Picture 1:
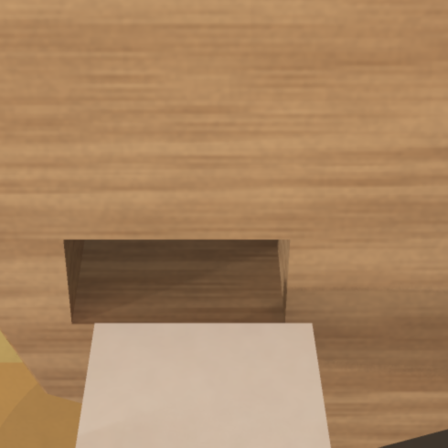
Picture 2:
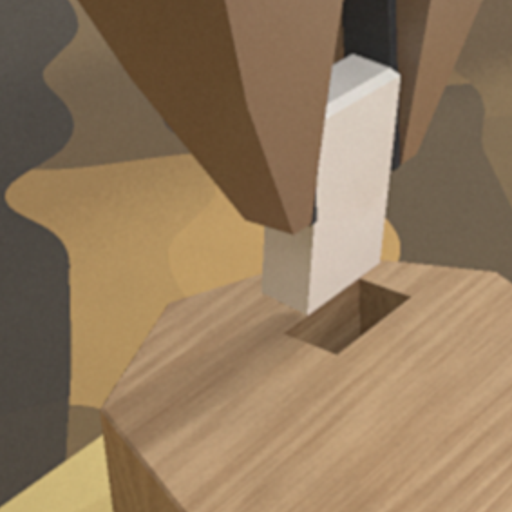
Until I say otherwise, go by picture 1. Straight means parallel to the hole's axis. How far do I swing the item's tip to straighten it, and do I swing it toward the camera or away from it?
6°, toward the camera
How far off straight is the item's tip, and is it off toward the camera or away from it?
6°, away from the camera
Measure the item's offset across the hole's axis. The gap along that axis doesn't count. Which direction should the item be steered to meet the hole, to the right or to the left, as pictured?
It should be steered to the left.
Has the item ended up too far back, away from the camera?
Yes
